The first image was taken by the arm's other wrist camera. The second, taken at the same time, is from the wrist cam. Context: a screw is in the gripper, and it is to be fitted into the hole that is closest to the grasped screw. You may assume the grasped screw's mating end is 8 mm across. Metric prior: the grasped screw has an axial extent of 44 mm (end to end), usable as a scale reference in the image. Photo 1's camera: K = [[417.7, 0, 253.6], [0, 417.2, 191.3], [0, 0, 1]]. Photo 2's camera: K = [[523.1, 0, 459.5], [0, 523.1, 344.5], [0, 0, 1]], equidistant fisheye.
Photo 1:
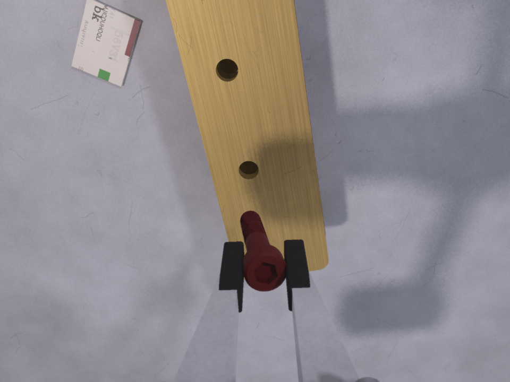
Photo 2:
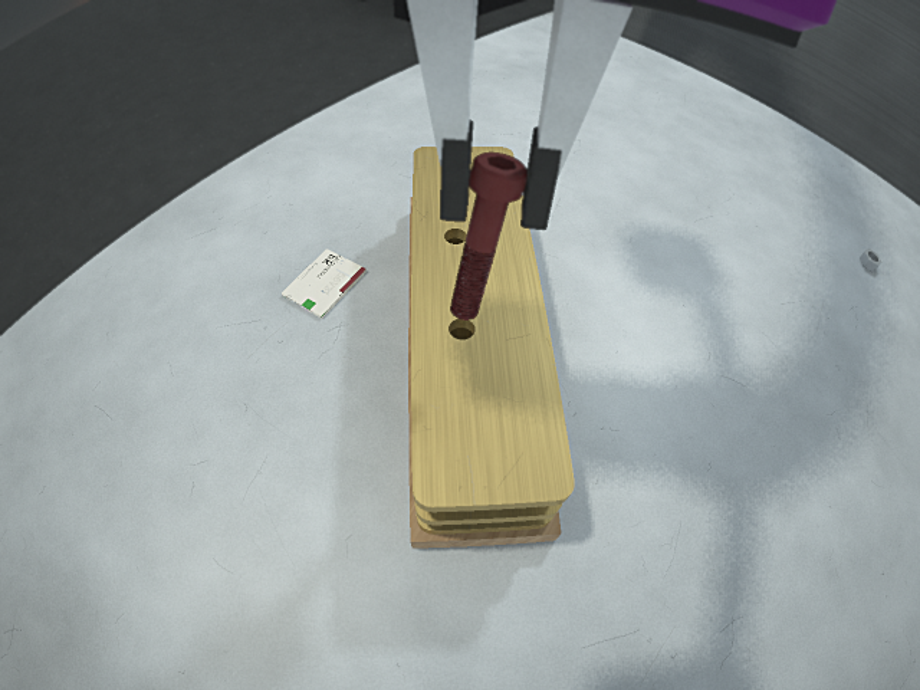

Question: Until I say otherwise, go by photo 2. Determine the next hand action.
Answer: Tilt the screw's rear end 8° left and 10° towards the camera, pivoting on its tip. Shift the screw 10.7 mm away from the camera. Then push it straight in.
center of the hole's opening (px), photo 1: (248, 170)
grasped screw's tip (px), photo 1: (250, 219)
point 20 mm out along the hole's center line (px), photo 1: (247, 191)
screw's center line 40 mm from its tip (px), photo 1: (263, 266)
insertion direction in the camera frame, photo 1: [0.01, -0.45, 0.89]
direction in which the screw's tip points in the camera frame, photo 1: [-0.11, -0.27, 0.96]
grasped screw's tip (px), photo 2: (463, 310)
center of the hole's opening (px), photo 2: (461, 328)
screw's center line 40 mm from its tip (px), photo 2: (497, 179)
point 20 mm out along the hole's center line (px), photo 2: (464, 287)
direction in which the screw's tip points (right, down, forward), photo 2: [-0.18, 0.68, 0.71]
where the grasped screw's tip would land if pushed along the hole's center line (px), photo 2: (460, 357)
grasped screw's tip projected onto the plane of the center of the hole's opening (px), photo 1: (251, 192)
